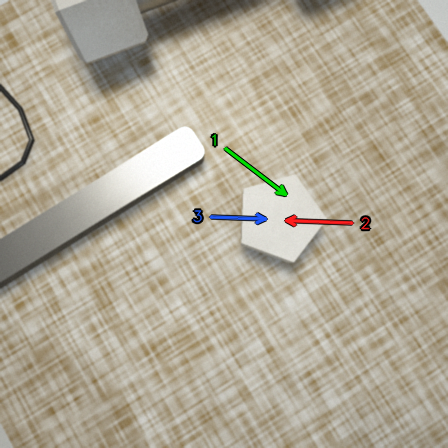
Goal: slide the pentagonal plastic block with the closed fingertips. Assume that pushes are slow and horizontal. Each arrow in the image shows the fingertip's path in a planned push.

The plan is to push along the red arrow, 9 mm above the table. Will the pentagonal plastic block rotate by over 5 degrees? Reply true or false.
false
